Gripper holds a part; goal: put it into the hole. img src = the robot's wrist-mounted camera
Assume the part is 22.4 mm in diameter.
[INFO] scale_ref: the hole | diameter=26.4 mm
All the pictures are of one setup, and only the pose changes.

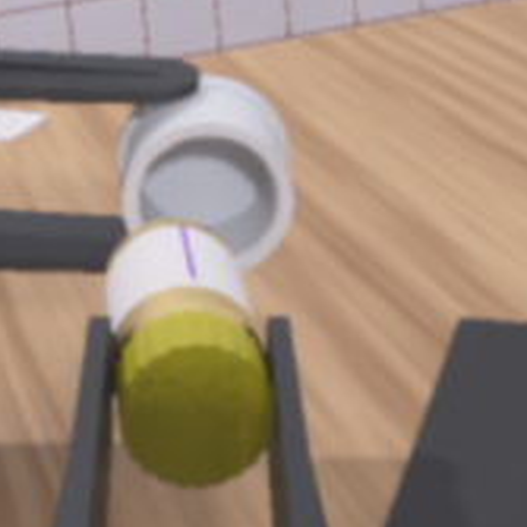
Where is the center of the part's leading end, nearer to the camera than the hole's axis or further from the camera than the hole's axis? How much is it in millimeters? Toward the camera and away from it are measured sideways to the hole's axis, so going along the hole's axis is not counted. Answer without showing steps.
0.1 mm further

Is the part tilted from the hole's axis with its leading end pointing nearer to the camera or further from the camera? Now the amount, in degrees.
6° further

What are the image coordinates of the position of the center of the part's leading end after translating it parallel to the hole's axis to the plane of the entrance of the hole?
(168, 206)

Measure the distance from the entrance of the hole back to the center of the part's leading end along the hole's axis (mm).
30.2

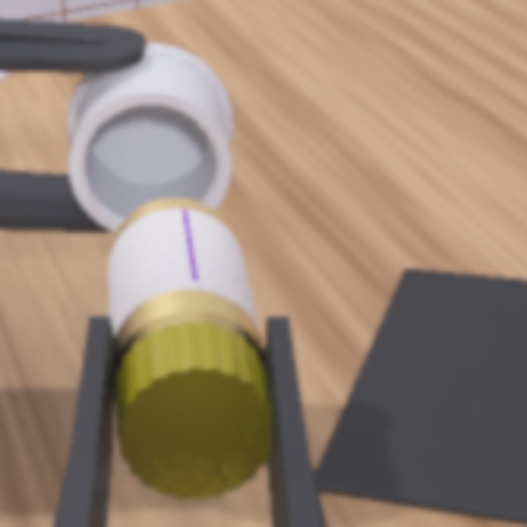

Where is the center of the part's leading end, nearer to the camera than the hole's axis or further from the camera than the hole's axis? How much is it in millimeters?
5.3 mm nearer

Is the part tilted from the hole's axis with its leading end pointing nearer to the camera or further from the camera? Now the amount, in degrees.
2° further

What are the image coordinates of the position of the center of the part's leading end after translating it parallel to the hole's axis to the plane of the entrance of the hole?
(170, 143)

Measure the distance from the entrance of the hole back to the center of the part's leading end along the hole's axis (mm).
45.1
